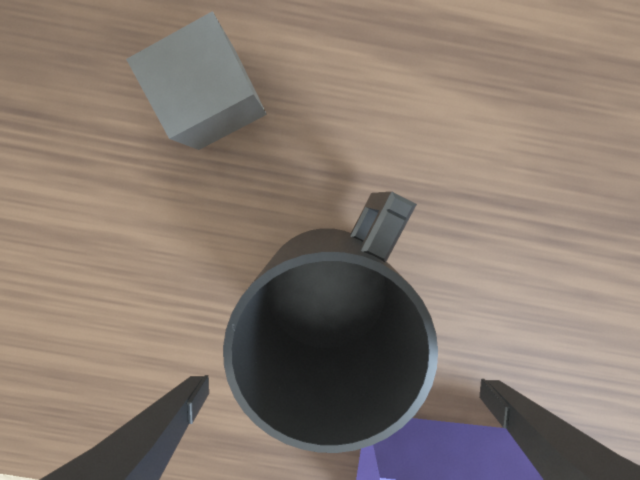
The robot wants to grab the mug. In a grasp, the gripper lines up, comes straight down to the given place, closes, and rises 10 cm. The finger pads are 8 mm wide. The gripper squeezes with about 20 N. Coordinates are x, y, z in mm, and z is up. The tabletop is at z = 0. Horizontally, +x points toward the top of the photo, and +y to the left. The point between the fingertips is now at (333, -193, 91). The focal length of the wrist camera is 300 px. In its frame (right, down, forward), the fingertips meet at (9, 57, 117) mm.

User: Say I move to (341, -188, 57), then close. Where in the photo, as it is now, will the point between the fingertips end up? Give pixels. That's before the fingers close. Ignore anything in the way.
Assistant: (329, 328)

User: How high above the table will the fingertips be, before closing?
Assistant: 57 mm

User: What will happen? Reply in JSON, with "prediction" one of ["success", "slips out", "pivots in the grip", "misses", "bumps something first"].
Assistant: {"prediction": "success"}

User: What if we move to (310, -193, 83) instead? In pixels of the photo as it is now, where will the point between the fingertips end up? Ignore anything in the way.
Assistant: (342, 422)

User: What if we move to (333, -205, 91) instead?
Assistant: (374, 385)

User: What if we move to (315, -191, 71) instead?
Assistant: (336, 393)

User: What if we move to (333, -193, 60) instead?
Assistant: (339, 346)
